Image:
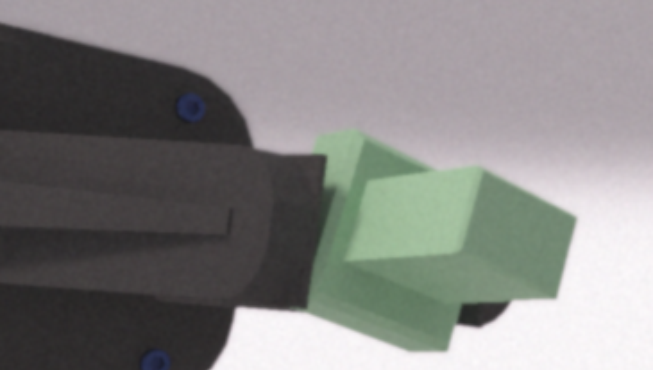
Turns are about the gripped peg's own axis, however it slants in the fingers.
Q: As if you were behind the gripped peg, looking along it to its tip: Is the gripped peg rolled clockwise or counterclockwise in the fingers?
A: counterclockwise
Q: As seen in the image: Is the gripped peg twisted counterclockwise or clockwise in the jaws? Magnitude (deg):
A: clockwise, 13°
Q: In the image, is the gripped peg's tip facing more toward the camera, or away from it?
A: toward
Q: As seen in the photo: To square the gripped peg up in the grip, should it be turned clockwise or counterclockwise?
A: counterclockwise
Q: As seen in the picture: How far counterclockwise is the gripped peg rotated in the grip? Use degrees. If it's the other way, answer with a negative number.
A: -13
